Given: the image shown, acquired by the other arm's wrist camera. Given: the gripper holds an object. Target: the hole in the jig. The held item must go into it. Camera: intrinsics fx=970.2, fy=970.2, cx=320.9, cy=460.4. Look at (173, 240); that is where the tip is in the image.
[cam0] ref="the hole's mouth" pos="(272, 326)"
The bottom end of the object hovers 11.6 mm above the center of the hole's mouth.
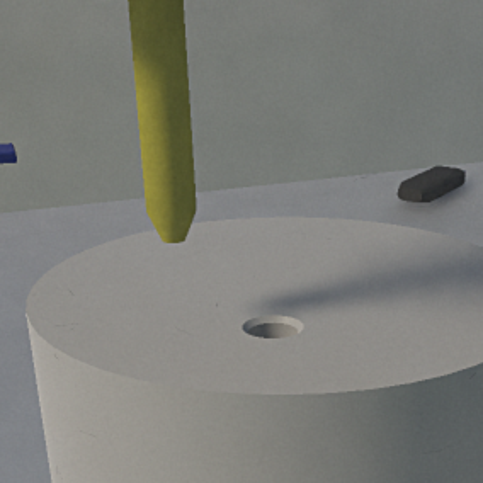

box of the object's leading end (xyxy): [162, 237, 185, 243]
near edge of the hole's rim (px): (274, 336)
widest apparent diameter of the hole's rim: 51 px
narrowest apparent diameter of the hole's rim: 19 px
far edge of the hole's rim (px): (271, 317)
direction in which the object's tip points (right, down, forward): [0.01, 0.90, 0.44]
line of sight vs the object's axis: 77°
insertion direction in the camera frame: [-0.01, 0.87, 0.49]
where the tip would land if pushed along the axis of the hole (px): (179, 323)

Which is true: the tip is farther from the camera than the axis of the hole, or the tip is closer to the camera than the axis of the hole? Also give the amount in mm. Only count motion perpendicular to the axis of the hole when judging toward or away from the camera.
2.3 mm farther

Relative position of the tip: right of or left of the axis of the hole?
left

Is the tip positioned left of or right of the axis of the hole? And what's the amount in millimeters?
12.7 mm left

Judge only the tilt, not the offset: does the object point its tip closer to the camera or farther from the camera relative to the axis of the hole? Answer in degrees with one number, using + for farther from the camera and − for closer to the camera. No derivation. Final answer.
-3
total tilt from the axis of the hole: 3°
